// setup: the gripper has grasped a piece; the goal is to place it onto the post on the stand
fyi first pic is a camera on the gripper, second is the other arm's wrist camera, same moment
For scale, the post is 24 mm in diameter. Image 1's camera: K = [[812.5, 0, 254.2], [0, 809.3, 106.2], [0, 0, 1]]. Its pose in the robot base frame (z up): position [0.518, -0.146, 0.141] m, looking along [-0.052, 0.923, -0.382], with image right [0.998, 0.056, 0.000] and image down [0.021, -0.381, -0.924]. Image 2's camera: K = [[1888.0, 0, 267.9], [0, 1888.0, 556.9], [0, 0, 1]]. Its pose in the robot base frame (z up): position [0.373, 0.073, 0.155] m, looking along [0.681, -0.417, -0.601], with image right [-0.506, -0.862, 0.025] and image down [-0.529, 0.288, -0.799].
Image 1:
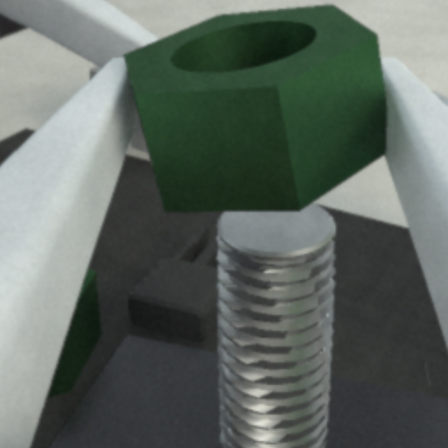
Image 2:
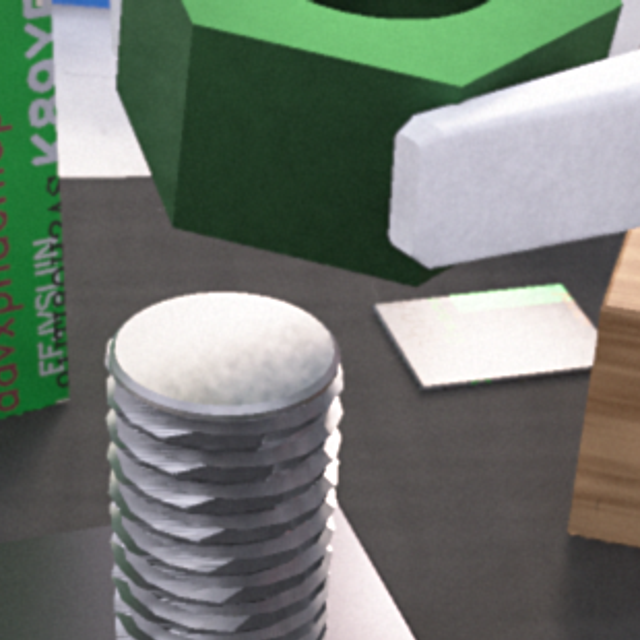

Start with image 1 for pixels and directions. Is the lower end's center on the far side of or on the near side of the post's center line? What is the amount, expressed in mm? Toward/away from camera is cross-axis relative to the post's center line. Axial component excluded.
Near side, 11.1 mm
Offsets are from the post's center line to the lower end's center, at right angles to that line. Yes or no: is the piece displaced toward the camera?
Yes
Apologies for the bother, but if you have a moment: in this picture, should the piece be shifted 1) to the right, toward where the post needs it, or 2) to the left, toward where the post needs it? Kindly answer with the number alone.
1
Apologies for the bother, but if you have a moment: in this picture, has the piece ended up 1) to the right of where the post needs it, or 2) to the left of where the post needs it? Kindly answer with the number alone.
2
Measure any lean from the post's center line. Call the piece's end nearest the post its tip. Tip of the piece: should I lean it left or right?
Left.
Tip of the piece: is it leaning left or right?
Right.
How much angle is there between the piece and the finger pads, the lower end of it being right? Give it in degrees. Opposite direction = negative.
10
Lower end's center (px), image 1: (264, 155)
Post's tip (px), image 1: (276, 222)
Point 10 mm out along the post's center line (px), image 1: (276, 176)
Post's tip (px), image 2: (224, 346)
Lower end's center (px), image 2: (339, 144)
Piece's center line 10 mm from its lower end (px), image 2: (355, 51)
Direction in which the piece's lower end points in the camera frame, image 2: [-0.12, 0.69, 0.71]
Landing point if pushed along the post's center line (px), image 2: (330, 328)
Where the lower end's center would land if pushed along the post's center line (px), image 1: (264, 253)
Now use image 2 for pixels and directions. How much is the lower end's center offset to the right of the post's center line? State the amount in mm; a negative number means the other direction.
10.5
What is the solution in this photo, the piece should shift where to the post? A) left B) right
A
